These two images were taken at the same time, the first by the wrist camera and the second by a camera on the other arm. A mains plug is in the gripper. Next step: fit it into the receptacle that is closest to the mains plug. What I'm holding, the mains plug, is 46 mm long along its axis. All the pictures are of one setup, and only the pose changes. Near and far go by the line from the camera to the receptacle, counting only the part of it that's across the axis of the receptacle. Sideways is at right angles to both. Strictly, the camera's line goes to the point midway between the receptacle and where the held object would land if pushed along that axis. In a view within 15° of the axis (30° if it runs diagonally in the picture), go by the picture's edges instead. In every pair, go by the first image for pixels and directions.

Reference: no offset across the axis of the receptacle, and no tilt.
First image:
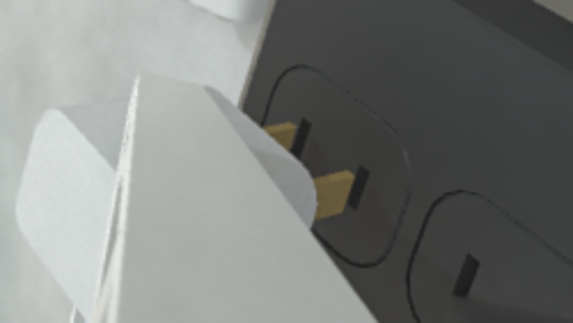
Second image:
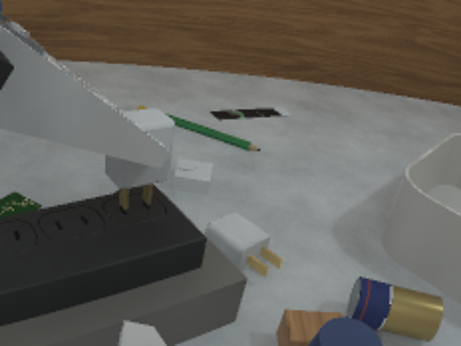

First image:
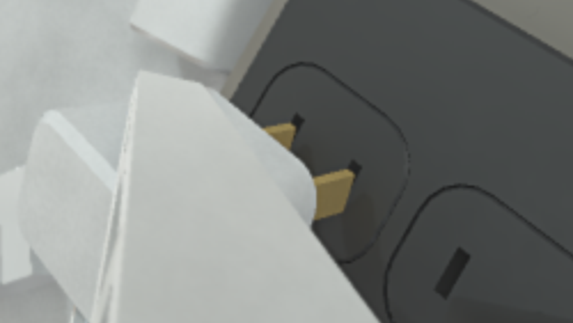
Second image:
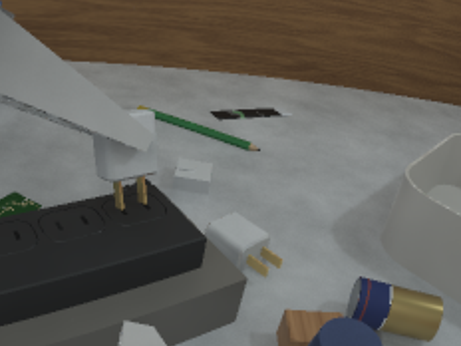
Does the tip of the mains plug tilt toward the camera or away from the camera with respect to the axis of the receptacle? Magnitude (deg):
Toward, 7.7 degrees

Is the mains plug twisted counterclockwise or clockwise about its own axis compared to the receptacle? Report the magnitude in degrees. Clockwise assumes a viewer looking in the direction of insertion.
Counterclockwise, 1.4 degrees
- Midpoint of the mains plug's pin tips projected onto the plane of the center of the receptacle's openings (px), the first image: (321,166)
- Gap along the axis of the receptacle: 1 mm

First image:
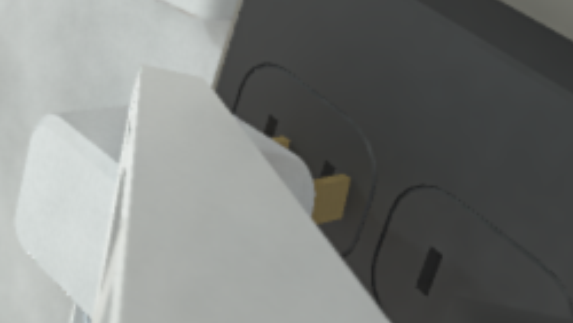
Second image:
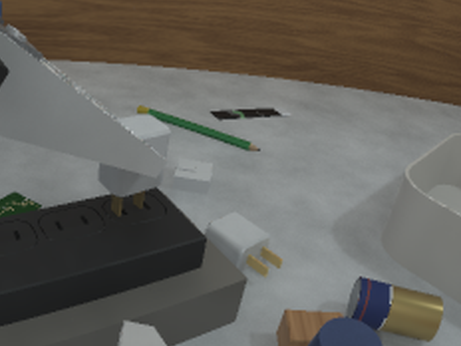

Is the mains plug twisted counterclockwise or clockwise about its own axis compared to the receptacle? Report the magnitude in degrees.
Counterclockwise, 8.4 degrees
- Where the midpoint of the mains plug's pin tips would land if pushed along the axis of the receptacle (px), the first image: (314,175)
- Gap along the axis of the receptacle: 0 mm

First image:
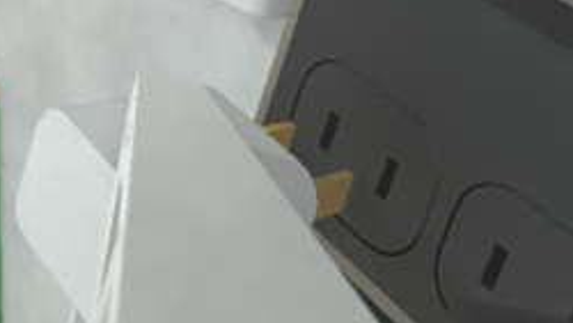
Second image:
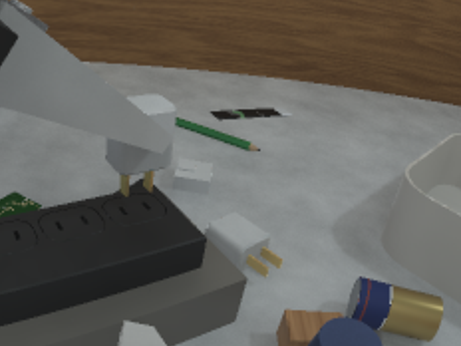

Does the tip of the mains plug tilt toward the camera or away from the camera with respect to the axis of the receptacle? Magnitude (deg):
0.0 degrees

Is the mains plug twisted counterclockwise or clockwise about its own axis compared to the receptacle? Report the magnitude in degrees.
0.0 degrees
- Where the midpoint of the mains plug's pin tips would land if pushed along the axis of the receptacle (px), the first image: (357,154)
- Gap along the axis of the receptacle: 10 mm

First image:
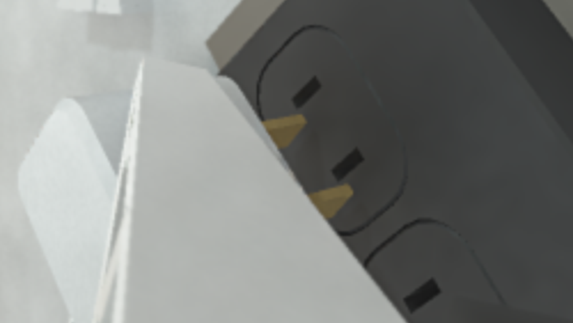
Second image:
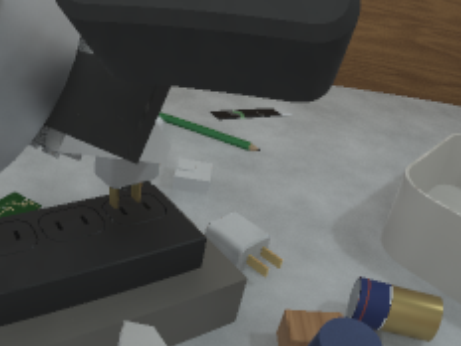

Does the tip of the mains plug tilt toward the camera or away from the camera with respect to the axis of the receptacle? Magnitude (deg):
Toward, 0.2 degrees

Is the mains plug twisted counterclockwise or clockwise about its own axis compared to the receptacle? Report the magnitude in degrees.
Counterclockwise, 6.0 degrees
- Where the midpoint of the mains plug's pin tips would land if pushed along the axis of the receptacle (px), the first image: (327,162)
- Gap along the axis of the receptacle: 2 mm

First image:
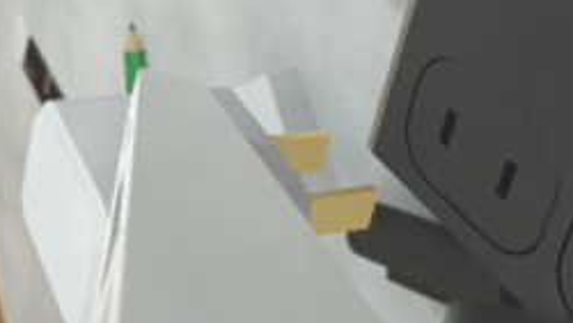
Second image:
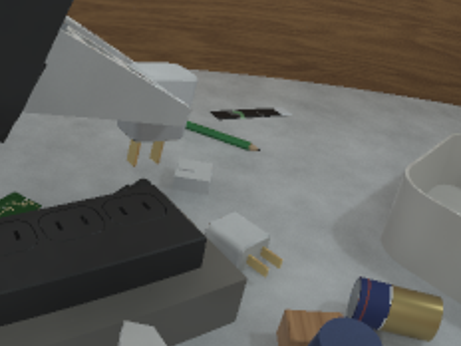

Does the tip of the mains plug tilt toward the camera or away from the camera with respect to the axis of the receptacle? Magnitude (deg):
Toward, 2.3 degrees

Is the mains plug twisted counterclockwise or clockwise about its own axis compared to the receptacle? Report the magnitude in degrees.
Counterclockwise, 3.0 degrees
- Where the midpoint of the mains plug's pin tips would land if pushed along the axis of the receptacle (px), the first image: (471,139)
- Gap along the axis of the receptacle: 26 mm
